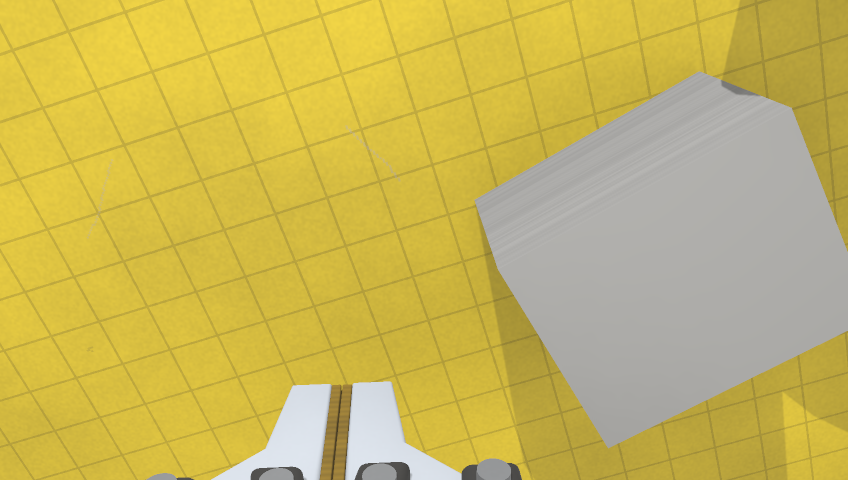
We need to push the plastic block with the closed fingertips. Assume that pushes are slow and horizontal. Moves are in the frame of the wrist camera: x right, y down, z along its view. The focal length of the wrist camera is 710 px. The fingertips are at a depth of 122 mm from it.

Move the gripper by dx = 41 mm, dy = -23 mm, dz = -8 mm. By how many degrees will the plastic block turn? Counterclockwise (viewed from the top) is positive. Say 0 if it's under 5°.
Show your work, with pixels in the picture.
The push goes from (345, 426) to (593, 294).
In the picture, it goes mostly right.
The center of mass is at (655, 253). Projected to the push's height, it's at (659, 258).
The push's line passes through the center of mass.
Pushing right, through the center of mass, slides it with almost no turn.
Answer: 0
